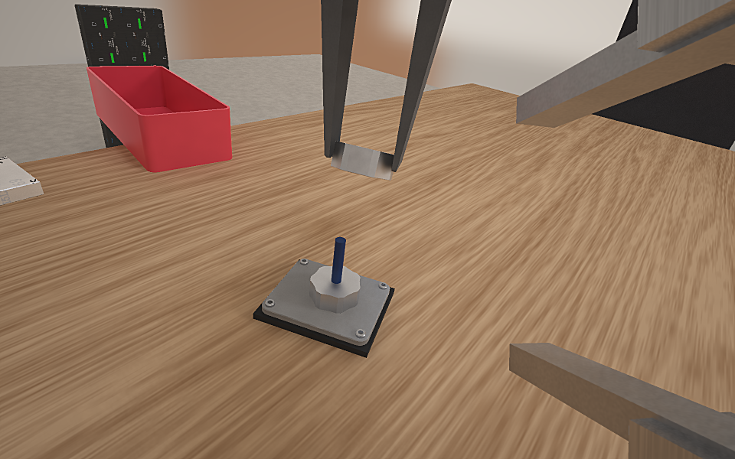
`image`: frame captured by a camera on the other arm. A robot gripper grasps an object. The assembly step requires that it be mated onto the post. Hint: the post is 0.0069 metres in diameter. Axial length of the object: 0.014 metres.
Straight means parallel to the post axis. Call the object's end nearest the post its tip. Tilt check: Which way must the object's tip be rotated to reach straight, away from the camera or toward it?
The tip must be rotated 19° away from the camera.

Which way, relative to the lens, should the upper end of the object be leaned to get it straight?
Toward the lens

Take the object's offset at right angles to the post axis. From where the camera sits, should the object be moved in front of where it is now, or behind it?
behind

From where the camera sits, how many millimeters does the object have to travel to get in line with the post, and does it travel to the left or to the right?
7.4 mm, to the left

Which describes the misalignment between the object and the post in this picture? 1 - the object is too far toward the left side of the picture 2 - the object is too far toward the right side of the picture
2

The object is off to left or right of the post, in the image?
Right

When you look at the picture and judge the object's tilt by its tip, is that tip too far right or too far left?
The tip is too far left.

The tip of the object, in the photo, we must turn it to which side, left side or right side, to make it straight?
right

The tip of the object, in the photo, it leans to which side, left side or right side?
left
